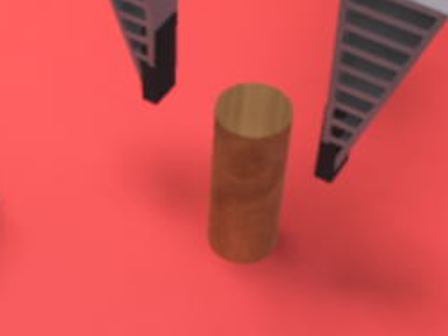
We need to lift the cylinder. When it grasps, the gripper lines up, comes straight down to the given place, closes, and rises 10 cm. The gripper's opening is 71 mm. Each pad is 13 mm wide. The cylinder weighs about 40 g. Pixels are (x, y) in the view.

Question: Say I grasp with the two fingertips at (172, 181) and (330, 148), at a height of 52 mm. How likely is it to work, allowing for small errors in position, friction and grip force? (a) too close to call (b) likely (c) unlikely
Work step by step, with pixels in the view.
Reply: Way in: clear.
The fingers overlap it by 30 mm from their tips.
Width at the pads: 31 mm
Once gripped, the pads press on it head-on.
Weight: about 40 g
Center of mass: (247, 176), 3 mm horizontally from the middle of where it's gripped
The pads can hold that.
Answer: b
